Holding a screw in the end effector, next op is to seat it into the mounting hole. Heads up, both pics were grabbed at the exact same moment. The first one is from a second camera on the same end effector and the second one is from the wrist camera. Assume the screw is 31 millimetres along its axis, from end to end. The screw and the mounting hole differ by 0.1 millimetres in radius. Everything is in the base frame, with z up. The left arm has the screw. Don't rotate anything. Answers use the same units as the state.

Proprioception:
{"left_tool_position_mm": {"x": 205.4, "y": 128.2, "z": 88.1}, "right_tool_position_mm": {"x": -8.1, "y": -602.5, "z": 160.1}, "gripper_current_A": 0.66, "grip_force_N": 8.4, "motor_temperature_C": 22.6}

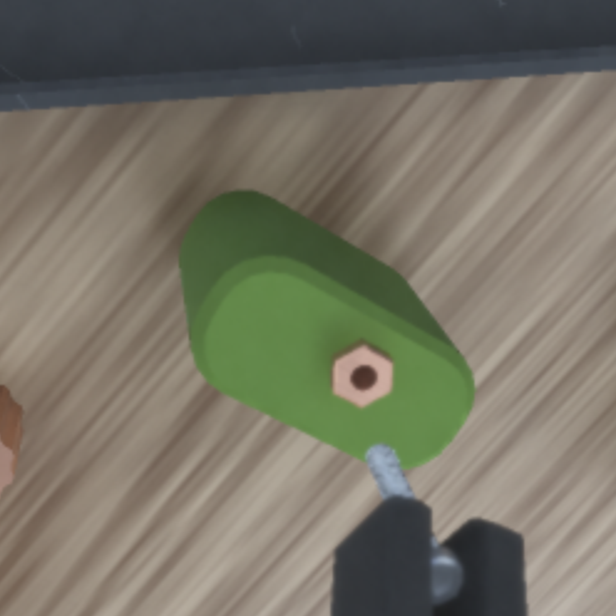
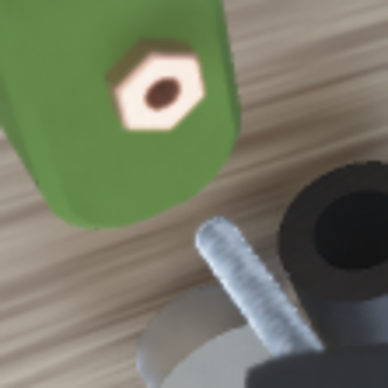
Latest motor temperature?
22.6 C
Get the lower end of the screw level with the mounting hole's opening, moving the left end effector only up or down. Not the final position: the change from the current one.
{"x": 0.0, "y": 0.0, "z": -18.7}
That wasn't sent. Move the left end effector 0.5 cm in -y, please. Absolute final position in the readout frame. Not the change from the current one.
{"x": 205.4, "y": 123.2, "z": 88.1}
